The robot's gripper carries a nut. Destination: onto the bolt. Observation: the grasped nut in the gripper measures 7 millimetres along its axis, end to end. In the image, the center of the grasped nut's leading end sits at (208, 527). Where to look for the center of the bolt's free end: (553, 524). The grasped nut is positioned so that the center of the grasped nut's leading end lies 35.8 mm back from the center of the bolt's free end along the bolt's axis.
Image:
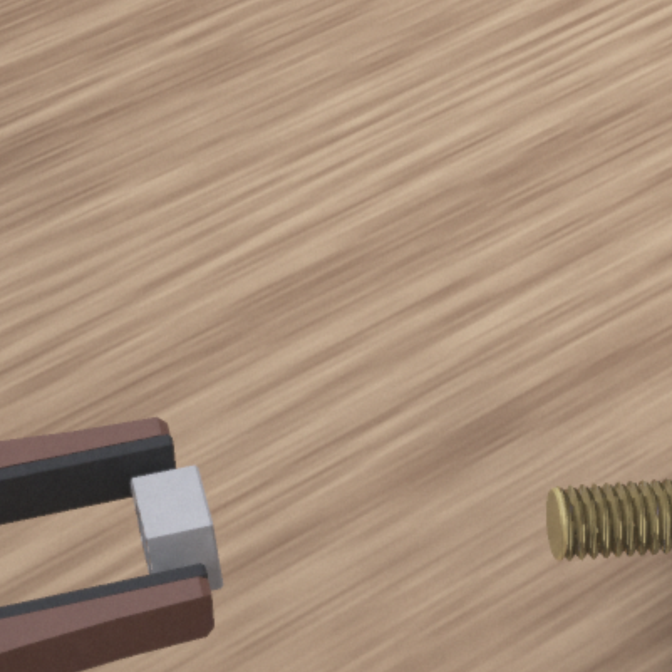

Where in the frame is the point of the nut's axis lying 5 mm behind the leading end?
(161, 537)

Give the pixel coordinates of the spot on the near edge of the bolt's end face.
(561, 524)

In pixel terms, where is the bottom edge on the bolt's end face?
(556, 561)

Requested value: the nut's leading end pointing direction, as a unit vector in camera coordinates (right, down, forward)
[0.97, -0.21, 0.13]

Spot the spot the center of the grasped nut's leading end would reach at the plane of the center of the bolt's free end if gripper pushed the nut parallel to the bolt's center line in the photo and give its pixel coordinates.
(549, 503)

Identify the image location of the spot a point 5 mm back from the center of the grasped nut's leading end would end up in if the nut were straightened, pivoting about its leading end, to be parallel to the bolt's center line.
(160, 531)

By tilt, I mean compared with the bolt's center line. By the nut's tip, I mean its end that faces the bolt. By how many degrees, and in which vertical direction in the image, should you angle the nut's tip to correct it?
8° down

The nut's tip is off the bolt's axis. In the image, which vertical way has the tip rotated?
Up

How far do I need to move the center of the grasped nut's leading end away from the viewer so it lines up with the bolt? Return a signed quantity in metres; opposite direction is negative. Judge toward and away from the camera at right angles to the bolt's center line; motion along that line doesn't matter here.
-0.002

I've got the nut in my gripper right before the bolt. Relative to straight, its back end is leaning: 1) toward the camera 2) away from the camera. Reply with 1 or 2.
1

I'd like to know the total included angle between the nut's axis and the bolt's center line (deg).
9°
